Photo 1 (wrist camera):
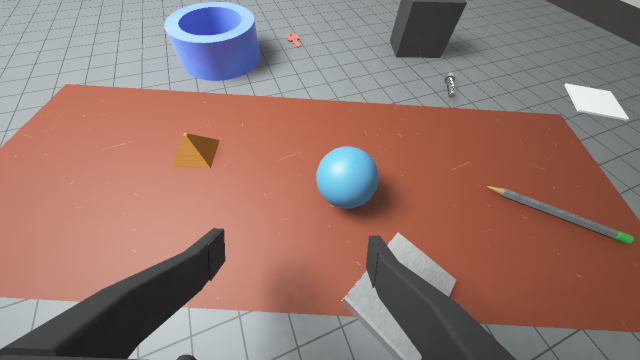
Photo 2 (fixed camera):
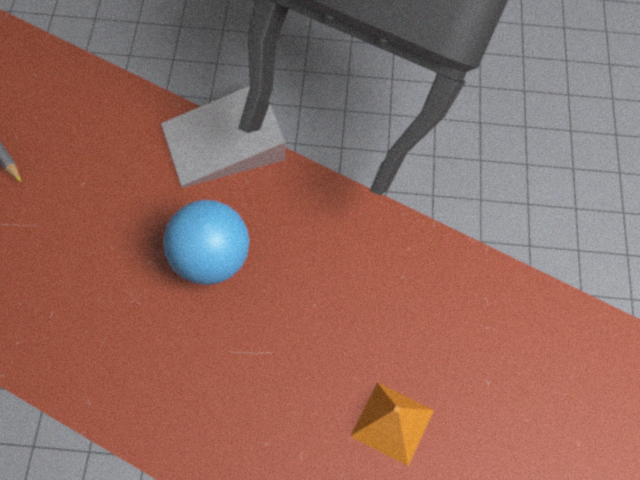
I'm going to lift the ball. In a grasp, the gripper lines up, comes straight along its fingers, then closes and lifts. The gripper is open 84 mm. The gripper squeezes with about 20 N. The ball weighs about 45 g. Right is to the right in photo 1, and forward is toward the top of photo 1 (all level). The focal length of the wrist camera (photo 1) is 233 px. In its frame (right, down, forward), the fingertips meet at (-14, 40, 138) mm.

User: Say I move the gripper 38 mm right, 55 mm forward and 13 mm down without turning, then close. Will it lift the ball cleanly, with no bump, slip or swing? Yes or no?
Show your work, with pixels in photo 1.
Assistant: Open fingertips: (296, 179) and (405, 185)
Their height above the table: 40 mm
Way in: clear.
The fingers overlap it by 6 mm from their tips.
They meet a corner or a slope.
That's too steep for friction to hold.
Answer: No

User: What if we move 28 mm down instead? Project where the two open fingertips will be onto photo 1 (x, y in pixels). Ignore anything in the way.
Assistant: (237, 257) and (358, 262)

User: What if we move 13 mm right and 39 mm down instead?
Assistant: (259, 261) and (373, 266)

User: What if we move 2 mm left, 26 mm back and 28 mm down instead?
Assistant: (226, 300) and (359, 305)
